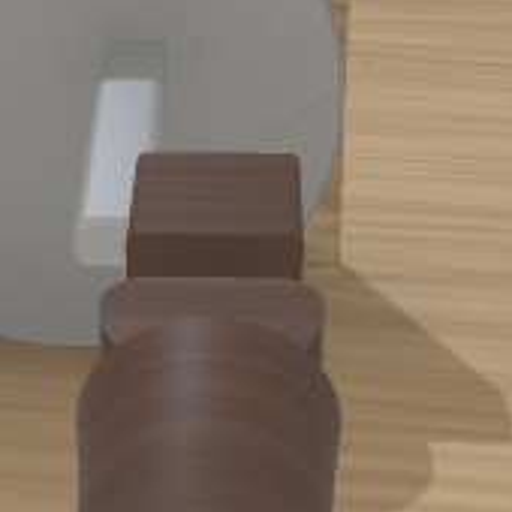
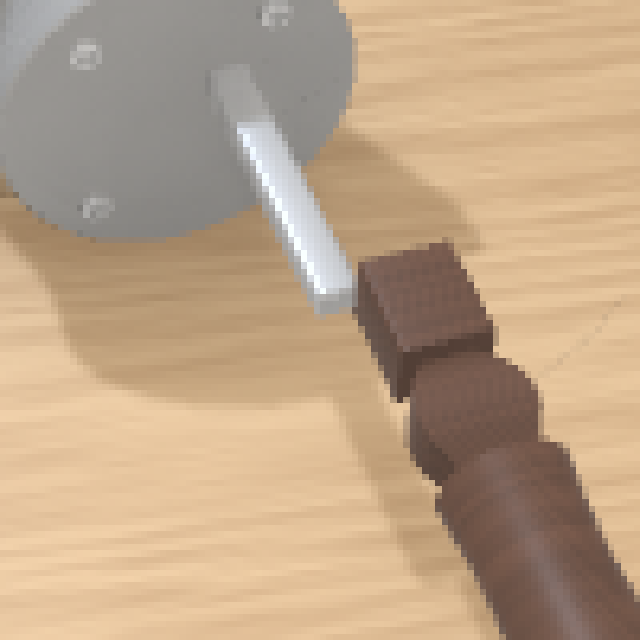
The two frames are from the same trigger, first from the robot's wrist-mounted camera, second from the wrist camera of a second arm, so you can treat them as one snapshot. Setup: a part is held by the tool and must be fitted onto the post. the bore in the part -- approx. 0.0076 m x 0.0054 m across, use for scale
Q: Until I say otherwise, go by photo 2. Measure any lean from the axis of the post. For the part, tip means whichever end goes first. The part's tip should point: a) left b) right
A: a
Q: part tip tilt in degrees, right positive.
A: 2
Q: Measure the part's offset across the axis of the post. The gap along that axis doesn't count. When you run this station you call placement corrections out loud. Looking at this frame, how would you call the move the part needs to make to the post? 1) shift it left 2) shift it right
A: 1
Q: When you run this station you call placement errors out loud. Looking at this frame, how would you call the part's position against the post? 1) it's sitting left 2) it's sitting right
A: 2
